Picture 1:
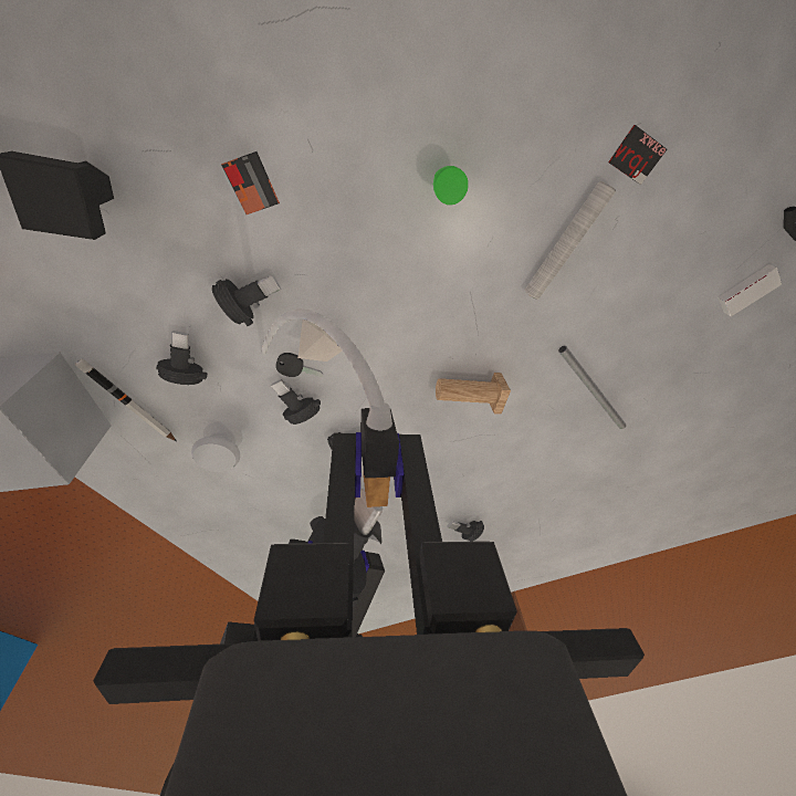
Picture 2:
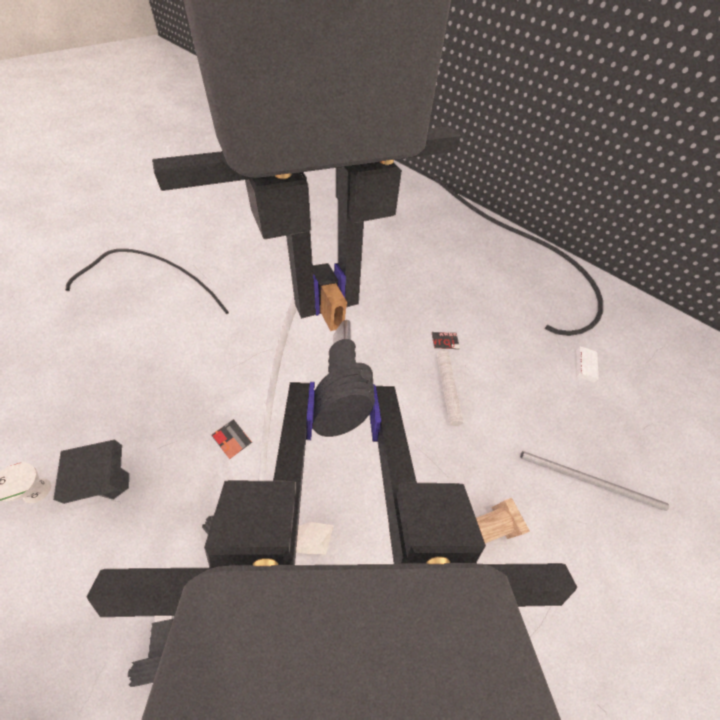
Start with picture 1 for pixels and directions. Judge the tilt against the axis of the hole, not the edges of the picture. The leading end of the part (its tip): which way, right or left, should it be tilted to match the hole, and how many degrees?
Left, 21°
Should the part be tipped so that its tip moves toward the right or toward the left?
Its tip should move toward the left.
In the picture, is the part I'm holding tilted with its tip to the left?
No
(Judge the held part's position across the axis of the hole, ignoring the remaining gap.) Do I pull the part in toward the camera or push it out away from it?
Pull it in toward the camera, 1.8 mm.
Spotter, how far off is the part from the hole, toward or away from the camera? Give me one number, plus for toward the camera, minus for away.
-1.8 mm
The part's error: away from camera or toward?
Away from the camera.
